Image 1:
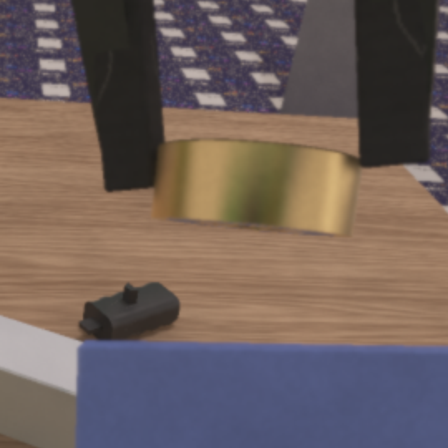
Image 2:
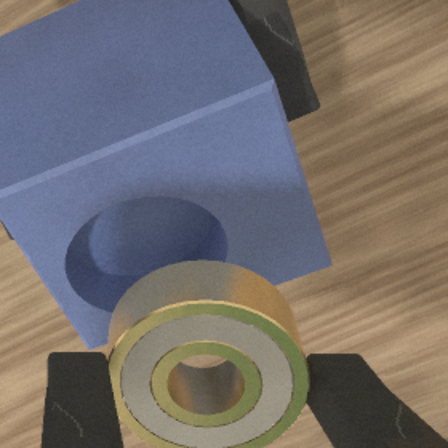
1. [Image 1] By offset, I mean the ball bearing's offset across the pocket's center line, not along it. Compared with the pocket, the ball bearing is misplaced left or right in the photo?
Left
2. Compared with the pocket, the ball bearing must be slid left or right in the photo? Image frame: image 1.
Right
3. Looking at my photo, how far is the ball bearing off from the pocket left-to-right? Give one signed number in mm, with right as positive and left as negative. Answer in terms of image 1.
-5.3 mm
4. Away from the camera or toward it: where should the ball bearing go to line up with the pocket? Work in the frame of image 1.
Away from it
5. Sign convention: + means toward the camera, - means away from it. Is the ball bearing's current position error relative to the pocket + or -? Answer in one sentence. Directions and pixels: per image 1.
The error is +.
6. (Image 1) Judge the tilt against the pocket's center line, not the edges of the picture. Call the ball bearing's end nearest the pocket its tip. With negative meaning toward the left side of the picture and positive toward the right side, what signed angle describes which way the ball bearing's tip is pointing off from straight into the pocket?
-9°
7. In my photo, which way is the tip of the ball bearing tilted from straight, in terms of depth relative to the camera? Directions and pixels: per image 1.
Away from the camera
